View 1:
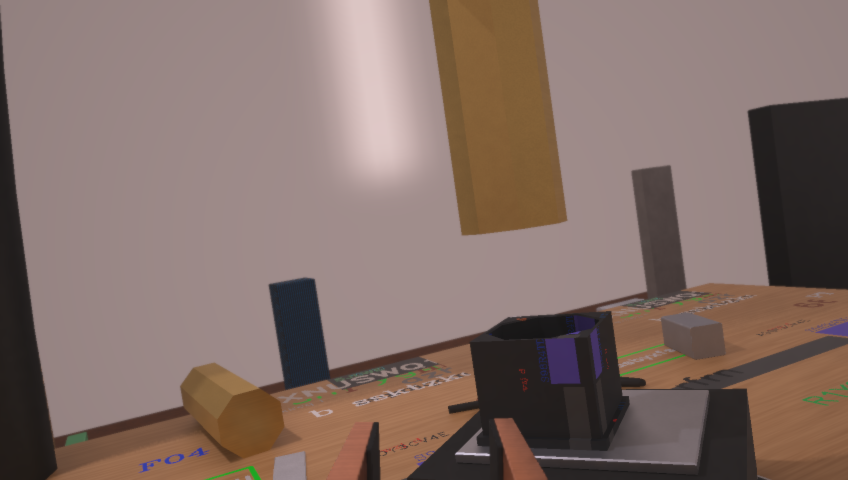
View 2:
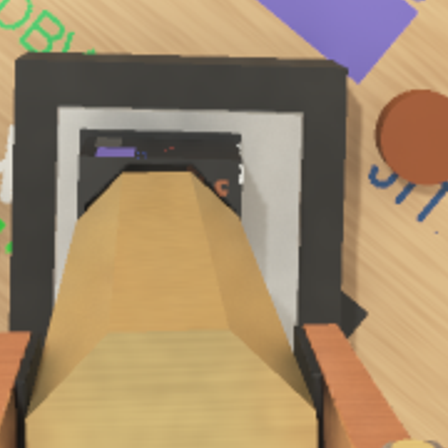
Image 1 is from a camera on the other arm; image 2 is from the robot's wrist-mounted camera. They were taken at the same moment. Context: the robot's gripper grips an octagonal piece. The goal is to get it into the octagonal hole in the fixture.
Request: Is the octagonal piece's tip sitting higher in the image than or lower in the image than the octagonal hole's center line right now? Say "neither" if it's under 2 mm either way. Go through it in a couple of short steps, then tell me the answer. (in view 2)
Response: Tip at (158, 253), octagonal hole at (158, 239)
Gap along the axis ≈ 39.4 mm
Pushed straight in, it lands at (158, 218)
Its miss has a component of 21.7 px toward the top of the picture
Scale that way ≈ 3.69 px/mm
Offset = 21.7 / 3.69 = 5.9 mm
Final answer: Higher
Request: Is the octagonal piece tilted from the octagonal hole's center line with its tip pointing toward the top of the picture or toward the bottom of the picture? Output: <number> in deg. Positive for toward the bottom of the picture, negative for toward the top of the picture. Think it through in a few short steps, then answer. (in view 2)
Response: Tip at (158, 253)
50 mm back along its center line: (162, 315)
If it were straight, that would be at (158, 315)
The difference has a component of 0.0 px toward the top of the picture
At about 5.12 px/mm, that's 0.0 / 5.12 = 0.0 mm
Its back end leans asin(0.0 / 50) = 0° that way
Final answer: 0
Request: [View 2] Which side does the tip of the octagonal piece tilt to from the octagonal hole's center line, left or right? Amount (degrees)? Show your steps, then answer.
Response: Tip at (158, 253)
50 mm back along its center line: (162, 315)
If it were straight, that would be at (158, 315)
The difference has a component of 3.7 px right
At about 5.16 px/mm, that's 3.7 / 5.16 = 0.7 mm
Its back end leans asin(0.7 / 50) = 1° that way, so its tip points left
Final answer: Left, 1°
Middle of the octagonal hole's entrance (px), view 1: (543, 325)
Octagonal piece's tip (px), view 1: (514, 228)
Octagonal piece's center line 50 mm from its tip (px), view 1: (497, 101)
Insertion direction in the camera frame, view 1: [0.15, 0.99, 0.05]
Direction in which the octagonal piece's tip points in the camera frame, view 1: [0.14, 0.99, 0.03]
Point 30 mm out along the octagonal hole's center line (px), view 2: (158, 268)
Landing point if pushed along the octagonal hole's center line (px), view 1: (528, 326)
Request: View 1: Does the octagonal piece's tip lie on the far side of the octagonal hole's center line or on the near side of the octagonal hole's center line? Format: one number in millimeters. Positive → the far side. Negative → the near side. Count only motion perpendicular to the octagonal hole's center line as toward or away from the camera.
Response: 1.7
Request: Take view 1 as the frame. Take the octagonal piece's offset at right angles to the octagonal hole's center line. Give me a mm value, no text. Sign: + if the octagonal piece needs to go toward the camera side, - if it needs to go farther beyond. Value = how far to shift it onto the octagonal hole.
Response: 1.7
